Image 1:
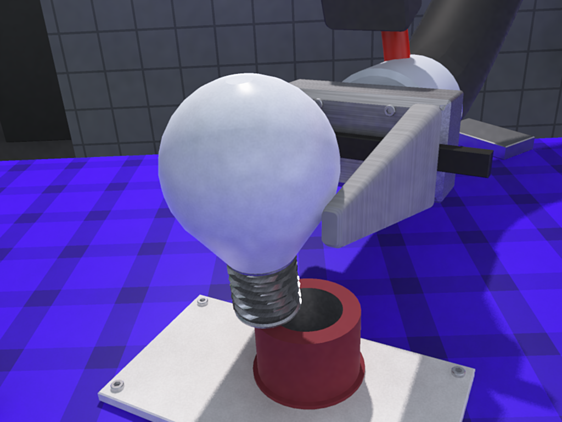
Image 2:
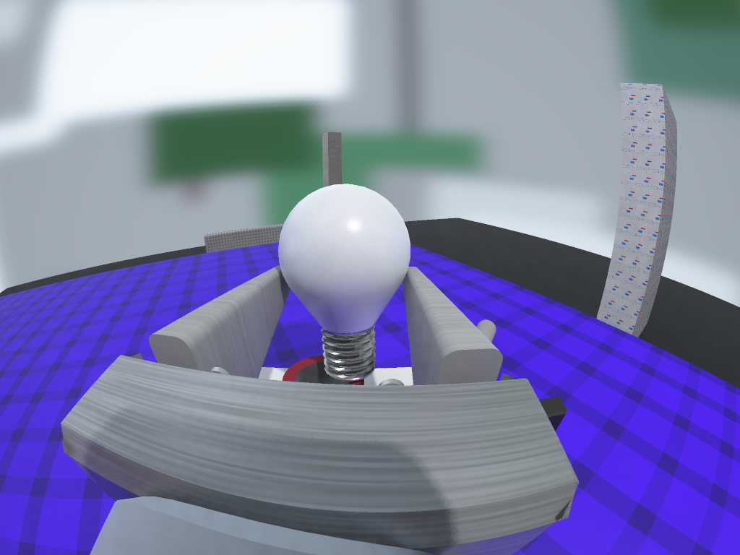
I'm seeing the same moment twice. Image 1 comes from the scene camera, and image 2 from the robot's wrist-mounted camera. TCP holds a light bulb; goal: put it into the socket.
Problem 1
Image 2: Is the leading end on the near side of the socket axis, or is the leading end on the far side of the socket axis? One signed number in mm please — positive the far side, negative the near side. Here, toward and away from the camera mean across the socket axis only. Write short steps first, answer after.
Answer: Image 2: leading end at [350, 368], socket at [322, 378]
Image 1: leading end at [267, 306], socket at [306, 308]
Let g be the gap along the axis, d the offset away from image 2's camera, and s the offset to the right in image 2
s ≈ 14.1 mm
In image 2 it looks 3.3 mm out along the axis: 0.78 g + 0.63 d - 0.04 s = 3.3
In image 1 it looks 1.2 mm out along the axis: 0.8 g - 0.57 d + 0.19 s = 1.2
Solving: g = 1.3 mm, d = 4.5 mm
Final answer: 4.5

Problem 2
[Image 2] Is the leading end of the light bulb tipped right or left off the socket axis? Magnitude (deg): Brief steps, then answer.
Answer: Leading end at [350, 368]
50 mm back along its center line: [345, 271]
If it were straight, that would be at [346, 274]
The difference has a component of 0.0 px left
At about 2.28 px/mm, that's 0.0 / 2.28 = 0.0 mm
Its upper end leans asin(0.0 / 50) = 0° that way
Final answer: 0 deg

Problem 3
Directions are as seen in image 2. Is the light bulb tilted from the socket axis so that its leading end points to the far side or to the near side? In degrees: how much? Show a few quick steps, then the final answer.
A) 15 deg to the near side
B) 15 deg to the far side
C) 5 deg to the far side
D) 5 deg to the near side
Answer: If it were straight, the light bulb would be seen about 53° from end-on
It's seen about 58° from end-on
Its upper end leans 58 - 53 = 5° to the far side, so its leading end points to the near side
Final answer: D
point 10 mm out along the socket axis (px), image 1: [305, 286]
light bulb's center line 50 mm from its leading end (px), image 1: [253, 191]
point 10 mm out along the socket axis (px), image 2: [320, 361]
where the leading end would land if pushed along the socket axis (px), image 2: [350, 370]
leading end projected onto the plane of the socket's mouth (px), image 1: [267, 309]

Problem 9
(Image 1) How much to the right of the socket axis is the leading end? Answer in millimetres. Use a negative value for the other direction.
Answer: -14.7

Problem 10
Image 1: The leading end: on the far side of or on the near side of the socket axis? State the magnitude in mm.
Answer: far side, 0.9 mm
